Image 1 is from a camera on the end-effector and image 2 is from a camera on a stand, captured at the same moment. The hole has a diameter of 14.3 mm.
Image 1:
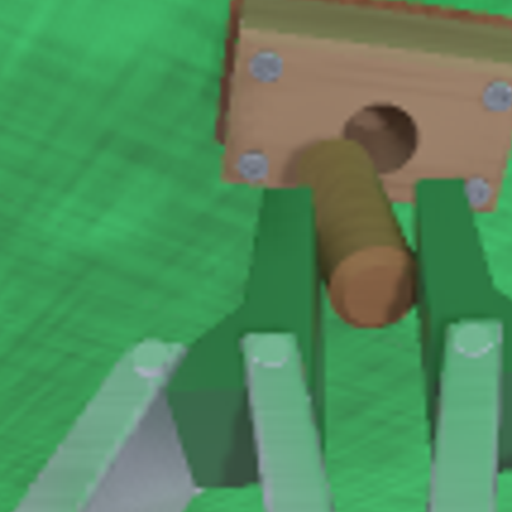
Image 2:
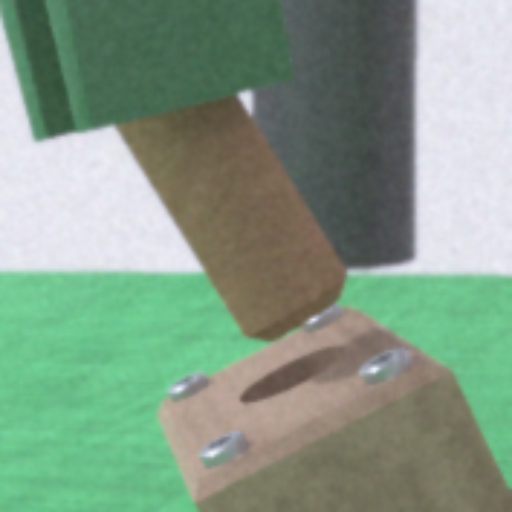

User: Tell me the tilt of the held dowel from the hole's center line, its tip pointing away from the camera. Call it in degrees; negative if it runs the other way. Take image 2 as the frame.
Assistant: -6

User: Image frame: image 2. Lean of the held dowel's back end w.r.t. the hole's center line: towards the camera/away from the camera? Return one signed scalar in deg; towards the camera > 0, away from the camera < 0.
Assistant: -6

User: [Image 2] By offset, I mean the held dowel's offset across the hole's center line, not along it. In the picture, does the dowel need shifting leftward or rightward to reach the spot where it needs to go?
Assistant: It needs shifting leftward.

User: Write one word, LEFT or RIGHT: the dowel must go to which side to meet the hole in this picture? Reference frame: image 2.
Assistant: LEFT

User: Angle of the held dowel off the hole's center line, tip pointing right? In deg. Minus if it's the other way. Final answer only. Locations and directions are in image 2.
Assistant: 5

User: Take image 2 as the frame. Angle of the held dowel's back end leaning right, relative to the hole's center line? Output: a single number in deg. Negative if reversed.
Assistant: -5

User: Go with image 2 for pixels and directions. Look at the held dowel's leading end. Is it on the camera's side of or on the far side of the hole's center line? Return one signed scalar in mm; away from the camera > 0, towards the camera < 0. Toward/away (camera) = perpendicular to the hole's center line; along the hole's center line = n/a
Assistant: -8.1

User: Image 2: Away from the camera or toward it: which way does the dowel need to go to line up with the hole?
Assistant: away
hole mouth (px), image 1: (380, 139)
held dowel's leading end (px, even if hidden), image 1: (333, 169)
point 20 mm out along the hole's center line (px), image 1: (389, 195)
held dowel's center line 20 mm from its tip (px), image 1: (352, 222)
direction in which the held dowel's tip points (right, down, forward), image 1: [-0.15, -0.39, 0.91]
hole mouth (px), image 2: (292, 374)
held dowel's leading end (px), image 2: (304, 319)
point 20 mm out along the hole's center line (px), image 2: (218, 227)
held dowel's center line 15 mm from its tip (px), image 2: (236, 209)
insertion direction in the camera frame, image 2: [0.47, 0.86, 0.20]
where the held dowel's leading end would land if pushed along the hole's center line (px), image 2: (330, 371)
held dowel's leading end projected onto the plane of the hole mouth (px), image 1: (331, 151)

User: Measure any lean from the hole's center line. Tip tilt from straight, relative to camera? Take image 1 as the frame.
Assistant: 3° away from the camera.
